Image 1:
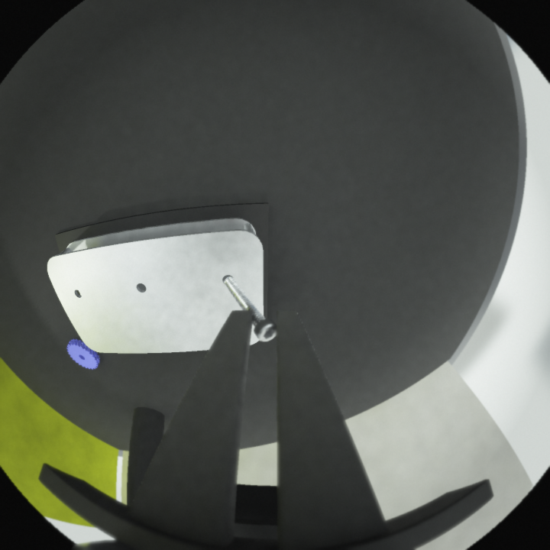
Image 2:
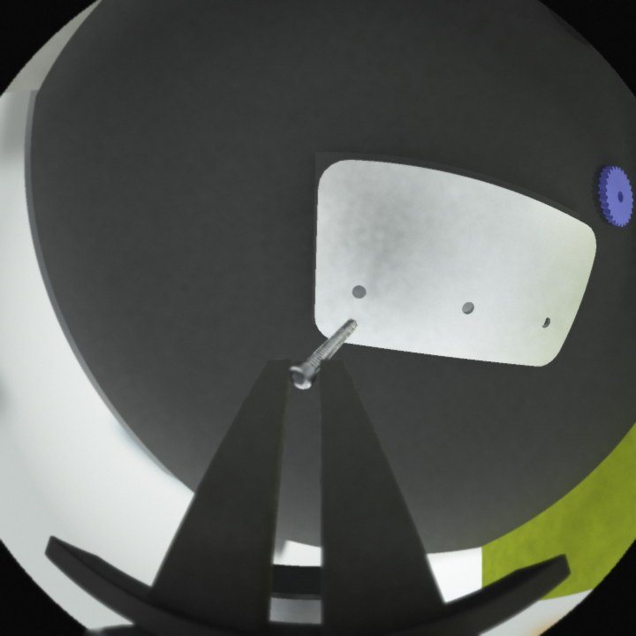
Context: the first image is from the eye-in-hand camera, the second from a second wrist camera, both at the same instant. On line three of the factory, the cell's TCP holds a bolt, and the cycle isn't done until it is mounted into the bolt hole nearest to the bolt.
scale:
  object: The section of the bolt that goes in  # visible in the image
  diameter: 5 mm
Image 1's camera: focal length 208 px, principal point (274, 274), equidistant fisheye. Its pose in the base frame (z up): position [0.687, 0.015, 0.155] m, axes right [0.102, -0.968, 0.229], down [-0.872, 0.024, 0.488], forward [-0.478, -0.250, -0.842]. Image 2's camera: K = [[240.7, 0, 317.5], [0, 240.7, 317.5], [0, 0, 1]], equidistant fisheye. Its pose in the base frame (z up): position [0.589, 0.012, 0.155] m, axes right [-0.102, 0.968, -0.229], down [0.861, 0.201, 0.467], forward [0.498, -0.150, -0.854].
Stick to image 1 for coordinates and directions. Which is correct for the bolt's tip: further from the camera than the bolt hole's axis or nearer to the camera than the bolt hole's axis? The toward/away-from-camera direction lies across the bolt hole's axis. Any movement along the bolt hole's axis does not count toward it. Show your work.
Image 1: tip at (229, 281), bolt hole at (228, 279)
Image 2: tip at (352, 323), bolt hole at (359, 292)
Let g be the gap along the axis, d the offset away from image 1's camera, and s the offset to the right in image 1
s ≈ 0.5 mm
In image 1 it looks 0.6 mm out along the axis: 0.51 g + 0.86 d = 0.6
In image 2 it looks 12.8 mm out along the axis: 0.38 g - 0.92 d + 0.06 s = 12.8
Solving: g = 14.5 mm, d = -7.9 mm
So: Nearer

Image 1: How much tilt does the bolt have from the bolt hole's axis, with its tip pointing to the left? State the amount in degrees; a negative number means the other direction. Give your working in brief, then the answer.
Tip at (229, 281)
30 mm back along its center line: (258, 320)
If it were straight, that would be at (233, 325)
The difference has a component of 25.7 px to the right
At about 2.82 px/mm, that's 25.7 / 2.82 = 9.1 mm
Its back end leans asin(9.1 / 30) = 18° that way, so its tip points to the left
So: 18
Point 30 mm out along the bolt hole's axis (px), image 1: (231, 315)
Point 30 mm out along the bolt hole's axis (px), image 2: (351, 326)
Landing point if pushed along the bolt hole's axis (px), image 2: (356, 308)
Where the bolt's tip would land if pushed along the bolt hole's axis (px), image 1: (227, 267)

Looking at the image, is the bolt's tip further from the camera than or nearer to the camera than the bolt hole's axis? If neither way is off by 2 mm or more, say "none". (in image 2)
Further
